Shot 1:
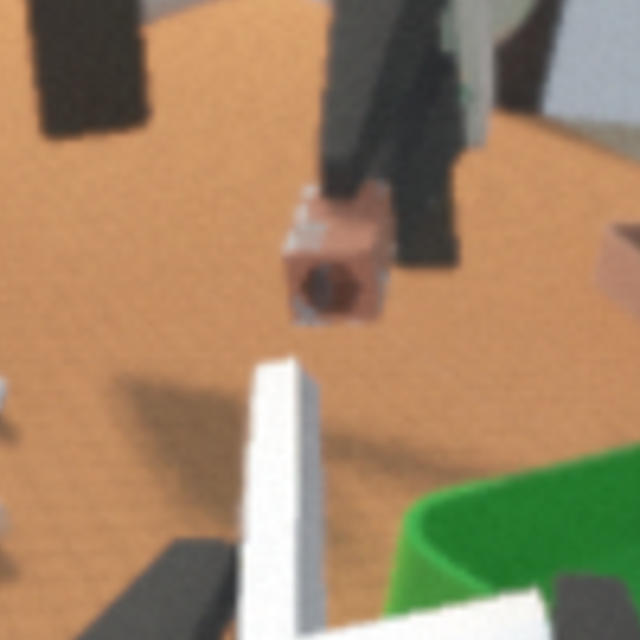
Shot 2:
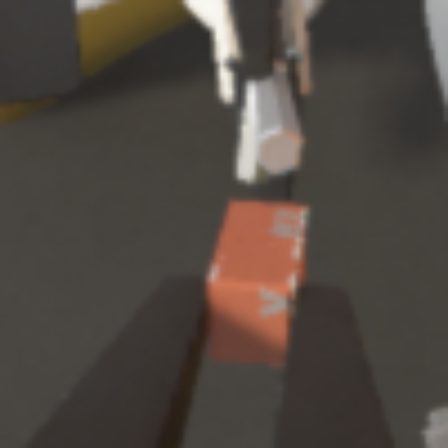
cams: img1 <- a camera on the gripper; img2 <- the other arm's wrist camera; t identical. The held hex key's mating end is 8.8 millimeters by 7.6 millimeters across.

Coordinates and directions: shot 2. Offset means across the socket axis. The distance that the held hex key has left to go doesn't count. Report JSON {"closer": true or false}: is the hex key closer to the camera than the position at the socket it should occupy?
{"closer": true}
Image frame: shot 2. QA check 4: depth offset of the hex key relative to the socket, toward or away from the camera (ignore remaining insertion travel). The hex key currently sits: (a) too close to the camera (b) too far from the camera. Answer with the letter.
a
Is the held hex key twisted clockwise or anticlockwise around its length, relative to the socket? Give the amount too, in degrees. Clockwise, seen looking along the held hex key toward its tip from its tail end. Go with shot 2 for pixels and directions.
Anticlockwise, 6°
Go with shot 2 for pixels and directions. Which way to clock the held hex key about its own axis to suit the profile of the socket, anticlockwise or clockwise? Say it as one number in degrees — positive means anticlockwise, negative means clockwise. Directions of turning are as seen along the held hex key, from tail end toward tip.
-6
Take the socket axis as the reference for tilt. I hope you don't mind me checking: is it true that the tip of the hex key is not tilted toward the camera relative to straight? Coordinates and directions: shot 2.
No
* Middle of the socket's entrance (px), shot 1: (331, 289)
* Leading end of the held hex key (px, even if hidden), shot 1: (284, 392)
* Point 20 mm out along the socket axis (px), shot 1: (310, 361)
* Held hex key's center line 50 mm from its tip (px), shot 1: (279, 601)
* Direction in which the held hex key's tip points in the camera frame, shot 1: [-0.12, -0.35, 0.93]
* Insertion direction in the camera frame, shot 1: [0.03, -0.47, 0.88]
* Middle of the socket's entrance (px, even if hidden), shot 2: (267, 240)
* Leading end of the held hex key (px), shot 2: (279, 151)
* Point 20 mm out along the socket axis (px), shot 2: (279, 183)
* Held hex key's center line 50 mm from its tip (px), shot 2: (269, 93)
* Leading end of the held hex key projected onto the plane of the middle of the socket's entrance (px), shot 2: (261, 228)
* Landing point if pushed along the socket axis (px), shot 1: (317, 283)
